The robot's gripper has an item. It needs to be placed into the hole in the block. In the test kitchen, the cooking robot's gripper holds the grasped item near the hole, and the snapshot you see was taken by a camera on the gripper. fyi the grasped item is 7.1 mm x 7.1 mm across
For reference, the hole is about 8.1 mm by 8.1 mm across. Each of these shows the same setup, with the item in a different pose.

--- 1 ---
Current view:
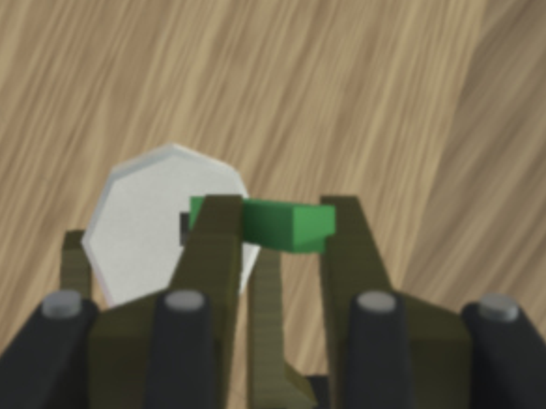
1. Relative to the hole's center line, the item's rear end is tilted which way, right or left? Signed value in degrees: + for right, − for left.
13.9
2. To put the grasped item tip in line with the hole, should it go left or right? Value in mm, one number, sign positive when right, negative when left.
-1
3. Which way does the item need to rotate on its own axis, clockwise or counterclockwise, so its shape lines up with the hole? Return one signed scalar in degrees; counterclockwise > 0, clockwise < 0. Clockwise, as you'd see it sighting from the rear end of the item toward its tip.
1.1
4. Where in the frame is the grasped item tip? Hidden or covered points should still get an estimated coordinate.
(206, 212)
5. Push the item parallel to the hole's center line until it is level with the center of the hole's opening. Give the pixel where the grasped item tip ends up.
(199, 200)
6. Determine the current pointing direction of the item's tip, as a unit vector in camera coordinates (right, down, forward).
[-0.40, 0.12, 0.91]
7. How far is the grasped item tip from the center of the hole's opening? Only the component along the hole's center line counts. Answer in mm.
Can't tell exactly when looking along the axis: about 7 to 29 mm. A look from the side would help.

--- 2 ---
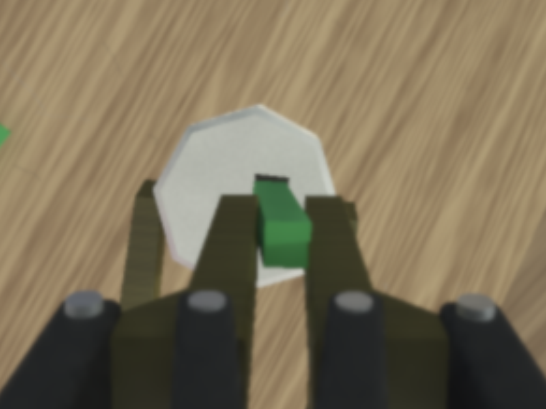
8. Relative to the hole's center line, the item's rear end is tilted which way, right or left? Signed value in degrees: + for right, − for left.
3.9
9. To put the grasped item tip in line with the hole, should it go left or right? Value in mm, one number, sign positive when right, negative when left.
0
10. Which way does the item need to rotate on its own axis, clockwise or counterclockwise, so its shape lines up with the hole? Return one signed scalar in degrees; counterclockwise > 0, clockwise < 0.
-3.4
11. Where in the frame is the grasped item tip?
(268, 198)
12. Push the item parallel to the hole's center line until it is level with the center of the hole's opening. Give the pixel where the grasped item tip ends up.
(269, 191)
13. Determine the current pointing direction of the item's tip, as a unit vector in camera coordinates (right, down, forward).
[-0.08, 0.04, 1.00]
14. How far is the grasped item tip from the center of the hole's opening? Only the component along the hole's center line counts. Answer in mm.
Can't tell exactly when looking along the axis: about 0 to 17 mm. A look from the side would help.

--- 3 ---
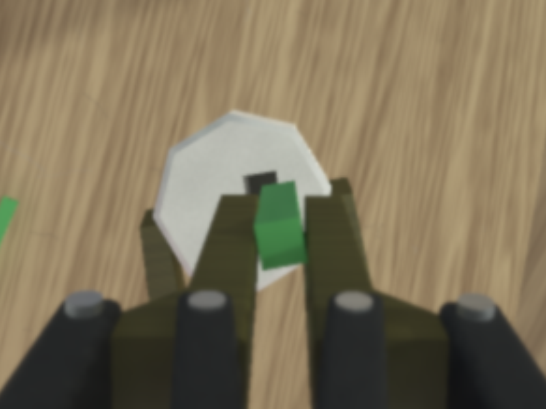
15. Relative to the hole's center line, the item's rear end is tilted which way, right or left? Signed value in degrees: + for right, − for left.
0.0
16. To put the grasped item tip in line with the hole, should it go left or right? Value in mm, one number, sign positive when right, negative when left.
-5
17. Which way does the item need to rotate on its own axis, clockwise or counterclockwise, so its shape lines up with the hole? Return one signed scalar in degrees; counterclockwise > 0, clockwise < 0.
-1.0
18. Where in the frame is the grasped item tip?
(281, 199)
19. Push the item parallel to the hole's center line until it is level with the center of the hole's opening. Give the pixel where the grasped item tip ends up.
(281, 188)
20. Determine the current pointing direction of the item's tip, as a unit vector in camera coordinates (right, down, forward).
[-0.01, 0.04, 1.00]
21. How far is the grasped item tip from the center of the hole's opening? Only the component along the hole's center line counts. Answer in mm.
Can't tell exactly when looking along the axis: about 4 to 26 mm. A look from the side would help.

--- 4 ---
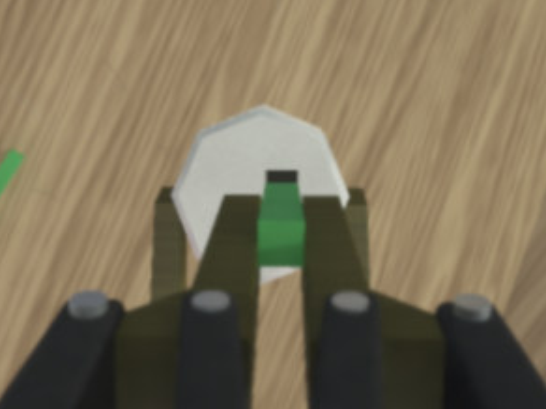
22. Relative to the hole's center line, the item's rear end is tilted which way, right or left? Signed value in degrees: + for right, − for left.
0.0
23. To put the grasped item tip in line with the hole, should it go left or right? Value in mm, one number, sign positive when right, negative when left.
0
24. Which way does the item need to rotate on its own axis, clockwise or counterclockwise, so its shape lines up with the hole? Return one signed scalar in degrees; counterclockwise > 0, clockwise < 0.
0.0
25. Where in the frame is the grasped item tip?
(281, 199)
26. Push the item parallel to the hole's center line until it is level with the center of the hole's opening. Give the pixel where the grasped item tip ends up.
(281, 187)
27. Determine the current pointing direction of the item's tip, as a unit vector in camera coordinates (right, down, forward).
[-0.01, 0.04, 1.00]
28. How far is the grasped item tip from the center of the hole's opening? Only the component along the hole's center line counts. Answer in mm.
Can't tell exactly when looking along the axis: about 7 to 29 mm. A look from the side would help.

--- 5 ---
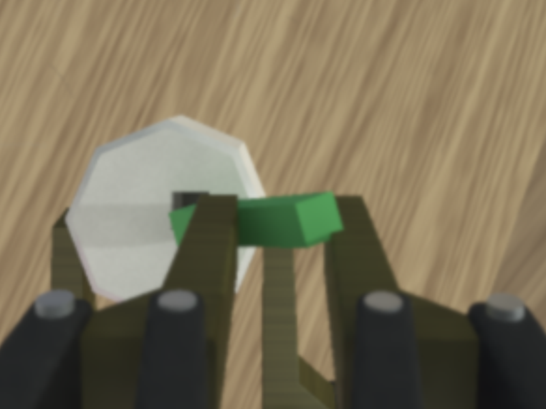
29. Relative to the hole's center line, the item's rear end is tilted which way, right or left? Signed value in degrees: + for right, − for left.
28.3
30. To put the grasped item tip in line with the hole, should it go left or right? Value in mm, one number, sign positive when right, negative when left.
0
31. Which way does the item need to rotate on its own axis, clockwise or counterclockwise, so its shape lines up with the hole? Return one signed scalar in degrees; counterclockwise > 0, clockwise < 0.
-15.7
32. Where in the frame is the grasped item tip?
(187, 224)
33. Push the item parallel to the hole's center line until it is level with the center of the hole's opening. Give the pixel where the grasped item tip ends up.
(188, 222)
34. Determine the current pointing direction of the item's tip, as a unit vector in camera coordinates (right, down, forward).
[-0.48, 0.18, 0.86]
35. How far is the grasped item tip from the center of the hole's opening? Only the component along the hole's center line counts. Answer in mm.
Can't tell exactly when looking along the axis: about 0 to 7 mm. A look from the side would help.

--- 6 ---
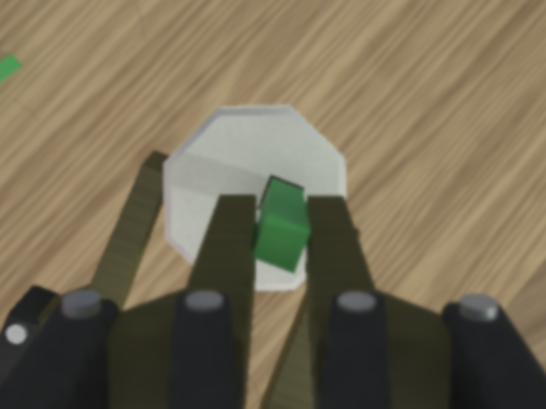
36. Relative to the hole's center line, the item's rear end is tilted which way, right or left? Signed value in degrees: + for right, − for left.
-0.2
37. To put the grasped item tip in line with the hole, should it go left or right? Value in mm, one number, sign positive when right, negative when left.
0
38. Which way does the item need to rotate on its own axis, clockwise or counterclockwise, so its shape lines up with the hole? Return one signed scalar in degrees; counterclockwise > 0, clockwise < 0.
0.0
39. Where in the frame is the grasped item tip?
(281, 199)
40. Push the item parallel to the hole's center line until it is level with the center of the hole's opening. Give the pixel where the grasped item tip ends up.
(281, 198)
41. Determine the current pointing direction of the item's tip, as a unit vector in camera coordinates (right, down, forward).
[-0.01, 0.04, 1.00]
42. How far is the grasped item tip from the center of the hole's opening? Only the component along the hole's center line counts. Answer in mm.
Can't tell exactly when looking along the axis: about 0 to 8 mm. A look from the side would help.

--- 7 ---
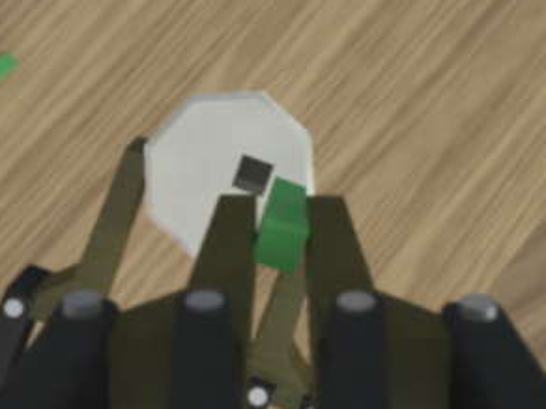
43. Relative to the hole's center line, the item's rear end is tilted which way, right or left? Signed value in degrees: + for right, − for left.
-1.2
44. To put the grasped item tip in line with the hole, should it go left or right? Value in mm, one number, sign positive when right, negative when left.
-8
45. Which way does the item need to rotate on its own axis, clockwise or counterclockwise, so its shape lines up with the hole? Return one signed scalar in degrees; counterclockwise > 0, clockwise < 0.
0.2
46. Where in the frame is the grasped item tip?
(285, 197)
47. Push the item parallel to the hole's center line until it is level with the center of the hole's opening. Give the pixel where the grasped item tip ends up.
(285, 187)
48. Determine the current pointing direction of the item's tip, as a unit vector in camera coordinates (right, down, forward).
[0.01, 0.03, 1.00]
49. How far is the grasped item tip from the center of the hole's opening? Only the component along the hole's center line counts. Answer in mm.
Can't tell exactly when looking along the axis: about 3 to 25 mm. A look from the side would help.

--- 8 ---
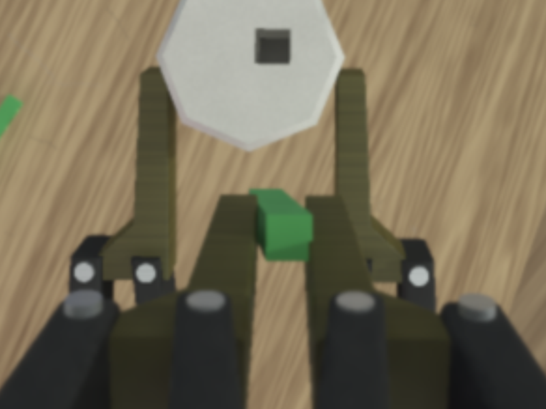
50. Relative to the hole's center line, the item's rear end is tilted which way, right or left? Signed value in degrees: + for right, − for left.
6.4
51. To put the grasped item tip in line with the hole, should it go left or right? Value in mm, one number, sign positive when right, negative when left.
1
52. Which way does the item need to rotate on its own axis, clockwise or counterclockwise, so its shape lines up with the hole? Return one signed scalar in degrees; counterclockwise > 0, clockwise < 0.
0.0
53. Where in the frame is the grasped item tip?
(264, 205)
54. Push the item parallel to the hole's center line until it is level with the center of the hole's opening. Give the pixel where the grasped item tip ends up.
(266, 202)
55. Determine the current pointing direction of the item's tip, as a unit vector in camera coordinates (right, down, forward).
[-0.10, 0.08, 0.99]
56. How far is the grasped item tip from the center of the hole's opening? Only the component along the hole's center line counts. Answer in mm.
Can't tell exactly when looking along the axis: about 0 to 14 mm. A look from the side would help.
